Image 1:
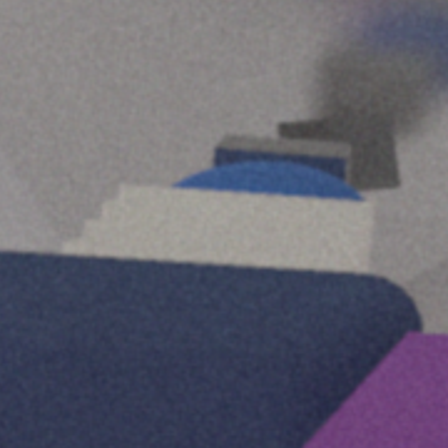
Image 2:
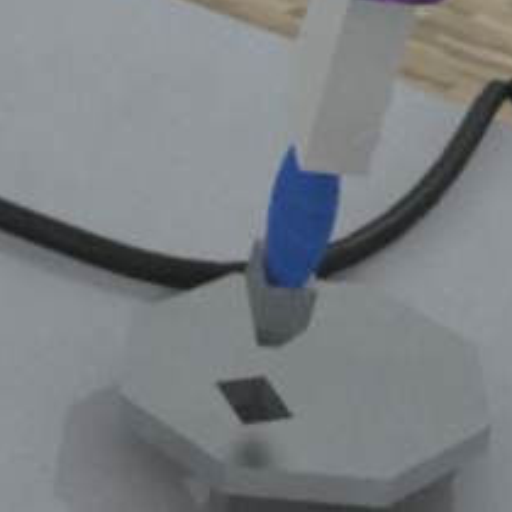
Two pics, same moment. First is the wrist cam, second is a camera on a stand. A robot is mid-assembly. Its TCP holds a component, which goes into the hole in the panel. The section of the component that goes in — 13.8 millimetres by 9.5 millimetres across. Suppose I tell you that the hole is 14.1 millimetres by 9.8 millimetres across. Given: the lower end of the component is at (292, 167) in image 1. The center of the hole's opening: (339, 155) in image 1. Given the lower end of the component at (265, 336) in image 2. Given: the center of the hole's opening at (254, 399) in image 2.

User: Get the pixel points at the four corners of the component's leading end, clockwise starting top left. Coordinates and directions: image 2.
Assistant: (252, 324), (274, 326), (279, 348), (256, 346)
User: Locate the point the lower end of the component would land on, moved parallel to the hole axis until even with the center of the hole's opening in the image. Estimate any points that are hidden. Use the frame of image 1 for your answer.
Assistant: (317, 141)
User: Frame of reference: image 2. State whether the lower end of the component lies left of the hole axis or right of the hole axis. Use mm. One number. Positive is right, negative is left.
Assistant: 0.9
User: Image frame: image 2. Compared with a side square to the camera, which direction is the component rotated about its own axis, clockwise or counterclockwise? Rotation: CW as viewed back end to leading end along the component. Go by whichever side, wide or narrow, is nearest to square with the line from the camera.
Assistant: Counterclockwise
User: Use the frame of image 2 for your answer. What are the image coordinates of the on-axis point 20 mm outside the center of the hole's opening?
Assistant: (264, 301)
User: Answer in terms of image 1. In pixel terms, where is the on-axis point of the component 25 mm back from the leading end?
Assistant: (267, 213)
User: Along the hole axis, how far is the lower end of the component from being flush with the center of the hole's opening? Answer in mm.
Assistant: 11.4 mm
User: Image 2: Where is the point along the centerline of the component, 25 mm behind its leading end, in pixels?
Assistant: (298, 223)
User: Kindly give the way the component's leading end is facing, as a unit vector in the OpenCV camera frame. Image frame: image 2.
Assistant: [-0.23, 0.88, 0.41]
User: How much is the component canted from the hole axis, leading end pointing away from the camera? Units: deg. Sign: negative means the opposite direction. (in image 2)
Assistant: 7
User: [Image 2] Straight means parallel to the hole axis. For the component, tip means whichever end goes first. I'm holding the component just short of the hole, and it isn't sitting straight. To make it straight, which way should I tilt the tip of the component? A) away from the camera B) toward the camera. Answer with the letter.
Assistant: B
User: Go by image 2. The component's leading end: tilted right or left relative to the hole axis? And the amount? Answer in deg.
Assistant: 8° left
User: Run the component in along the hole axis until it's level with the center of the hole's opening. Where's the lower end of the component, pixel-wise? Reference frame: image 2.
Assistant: (259, 391)
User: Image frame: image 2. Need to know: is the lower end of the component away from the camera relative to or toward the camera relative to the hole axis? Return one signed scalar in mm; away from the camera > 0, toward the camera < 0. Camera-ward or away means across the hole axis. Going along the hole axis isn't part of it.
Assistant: 3.1
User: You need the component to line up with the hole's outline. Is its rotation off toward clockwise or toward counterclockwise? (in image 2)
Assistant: It's off toward clockwise.
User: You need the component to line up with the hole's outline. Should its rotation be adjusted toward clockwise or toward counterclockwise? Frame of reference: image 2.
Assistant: It should be adjusted toward counterclockwise.
